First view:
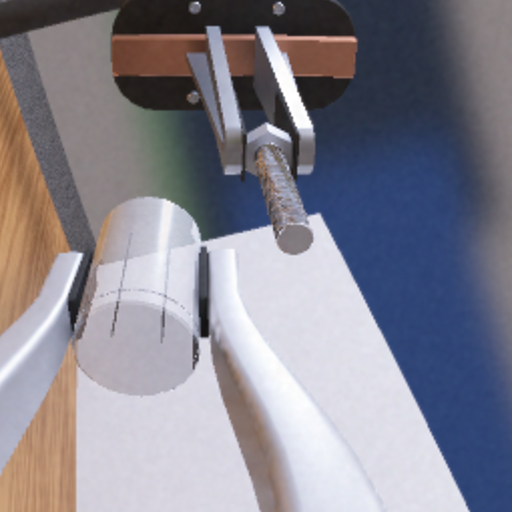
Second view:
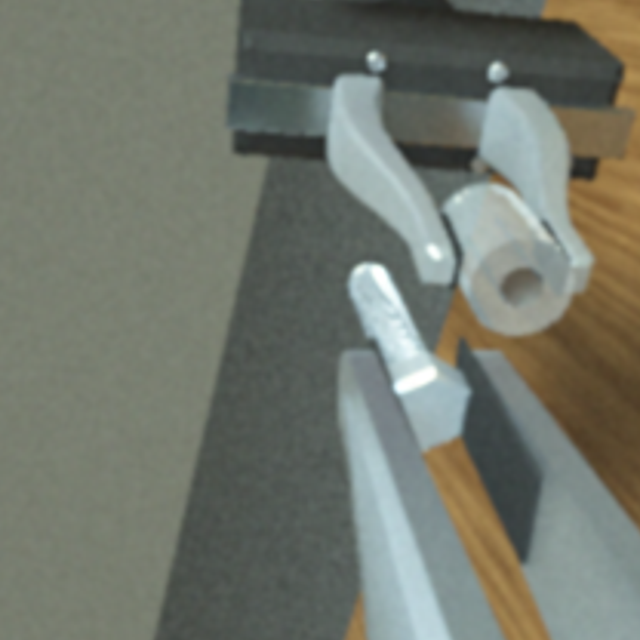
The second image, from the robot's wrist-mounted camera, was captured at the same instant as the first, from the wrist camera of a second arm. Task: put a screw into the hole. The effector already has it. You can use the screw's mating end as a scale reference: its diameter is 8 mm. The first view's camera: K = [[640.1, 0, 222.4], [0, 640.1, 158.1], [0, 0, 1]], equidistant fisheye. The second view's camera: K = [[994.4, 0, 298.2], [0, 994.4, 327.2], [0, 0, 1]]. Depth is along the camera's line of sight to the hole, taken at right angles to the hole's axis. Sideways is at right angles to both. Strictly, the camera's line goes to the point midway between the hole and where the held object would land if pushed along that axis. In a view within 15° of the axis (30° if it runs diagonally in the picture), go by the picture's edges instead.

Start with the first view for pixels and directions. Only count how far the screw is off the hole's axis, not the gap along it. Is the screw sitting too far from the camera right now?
Yes
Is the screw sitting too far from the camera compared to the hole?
Yes
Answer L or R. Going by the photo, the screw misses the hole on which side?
R
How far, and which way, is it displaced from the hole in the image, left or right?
29.4 mm right
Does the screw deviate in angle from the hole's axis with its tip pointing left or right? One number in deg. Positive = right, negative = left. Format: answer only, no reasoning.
2.4
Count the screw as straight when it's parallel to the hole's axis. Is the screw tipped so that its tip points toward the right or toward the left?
Its tip points toward the right.
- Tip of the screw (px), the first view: [295, 239]
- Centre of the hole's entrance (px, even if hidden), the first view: [150, 241]
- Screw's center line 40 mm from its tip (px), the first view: [269, 159]
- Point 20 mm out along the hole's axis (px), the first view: [156, 196]
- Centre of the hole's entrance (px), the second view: [522, 287]
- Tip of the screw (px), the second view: [369, 282]
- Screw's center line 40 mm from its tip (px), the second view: [414, 386]
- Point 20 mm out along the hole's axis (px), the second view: [552, 333]
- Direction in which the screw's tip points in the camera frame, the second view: [-0.11, -0.43, 0.90]
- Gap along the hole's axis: 0.4 mm
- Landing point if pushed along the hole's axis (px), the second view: [369, 282]
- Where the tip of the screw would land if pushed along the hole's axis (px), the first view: [295, 240]
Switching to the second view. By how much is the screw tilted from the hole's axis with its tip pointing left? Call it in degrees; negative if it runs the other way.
2.0
